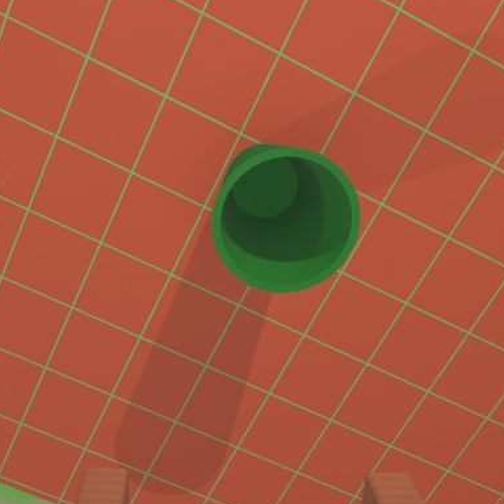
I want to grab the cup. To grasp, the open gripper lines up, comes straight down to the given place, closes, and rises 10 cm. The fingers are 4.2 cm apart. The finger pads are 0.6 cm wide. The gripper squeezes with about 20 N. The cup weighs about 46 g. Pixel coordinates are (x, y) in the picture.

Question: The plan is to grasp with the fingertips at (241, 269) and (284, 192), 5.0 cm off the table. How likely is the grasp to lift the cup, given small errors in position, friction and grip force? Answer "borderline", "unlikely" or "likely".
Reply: likely
